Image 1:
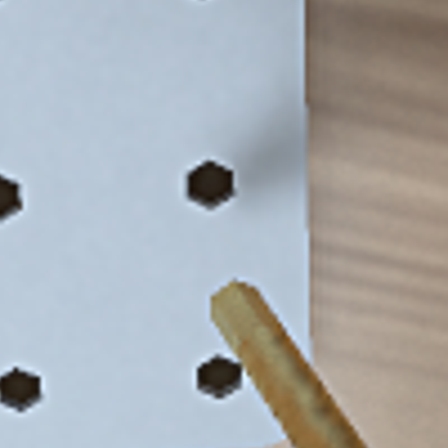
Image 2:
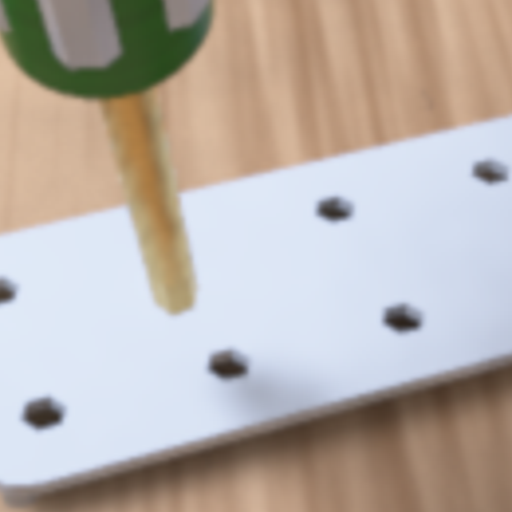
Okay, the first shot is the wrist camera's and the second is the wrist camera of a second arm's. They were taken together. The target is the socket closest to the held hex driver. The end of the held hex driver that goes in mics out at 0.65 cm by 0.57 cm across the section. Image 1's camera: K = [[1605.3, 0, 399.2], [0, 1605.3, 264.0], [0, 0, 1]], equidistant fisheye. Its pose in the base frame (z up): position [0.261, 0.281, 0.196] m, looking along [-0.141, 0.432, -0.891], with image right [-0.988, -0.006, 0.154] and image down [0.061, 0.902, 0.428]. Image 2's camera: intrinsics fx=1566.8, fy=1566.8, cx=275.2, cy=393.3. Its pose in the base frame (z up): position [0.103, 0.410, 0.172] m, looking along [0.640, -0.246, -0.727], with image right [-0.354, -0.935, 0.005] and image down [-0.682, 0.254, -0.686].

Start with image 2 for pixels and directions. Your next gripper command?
Tilt the held hex driver's rear end 4.4° to the right and 20.3° further from the camera, pivoting on its leading end. Shift the held hex driver 7.0 mm to the right and 3.7 mm further from the camera. Then slide it straight in.
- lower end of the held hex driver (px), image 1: (231, 300)
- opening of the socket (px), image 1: (210, 185)
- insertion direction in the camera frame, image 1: [-0.15, -0.43, 0.89]
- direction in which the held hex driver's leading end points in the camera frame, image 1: [-0.45, -0.54, 0.71]
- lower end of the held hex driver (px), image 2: (176, 296)
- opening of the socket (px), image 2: (228, 364)
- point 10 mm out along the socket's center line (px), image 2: (227, 314)
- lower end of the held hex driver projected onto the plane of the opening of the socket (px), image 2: (181, 384)
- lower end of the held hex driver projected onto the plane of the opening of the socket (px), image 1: (223, 240)

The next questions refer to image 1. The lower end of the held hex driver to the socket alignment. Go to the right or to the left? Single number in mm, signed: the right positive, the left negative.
-0.9

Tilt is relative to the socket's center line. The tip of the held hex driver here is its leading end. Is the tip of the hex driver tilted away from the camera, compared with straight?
No

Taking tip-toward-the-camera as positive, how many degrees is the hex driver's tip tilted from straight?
11.9 degrees
